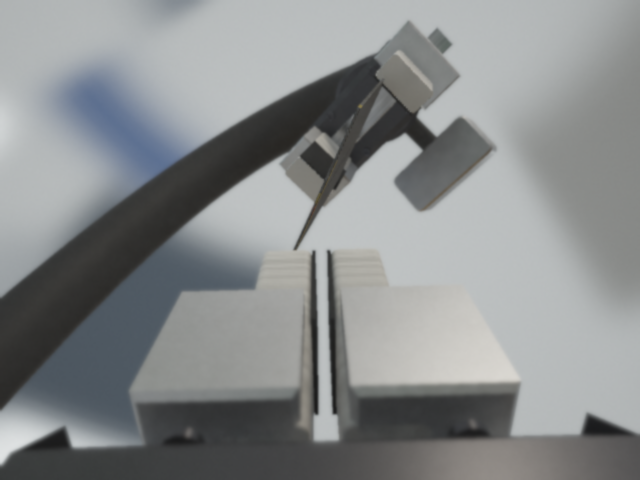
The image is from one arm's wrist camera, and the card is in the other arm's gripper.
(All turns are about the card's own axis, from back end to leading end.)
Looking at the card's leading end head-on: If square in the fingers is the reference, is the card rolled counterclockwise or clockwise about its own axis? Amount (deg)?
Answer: counterclockwise, 19°

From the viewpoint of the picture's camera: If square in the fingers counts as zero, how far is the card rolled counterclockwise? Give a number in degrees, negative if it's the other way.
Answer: 19

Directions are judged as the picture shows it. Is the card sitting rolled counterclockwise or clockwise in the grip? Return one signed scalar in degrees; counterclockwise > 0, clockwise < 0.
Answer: 19

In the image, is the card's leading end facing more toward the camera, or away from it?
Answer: toward
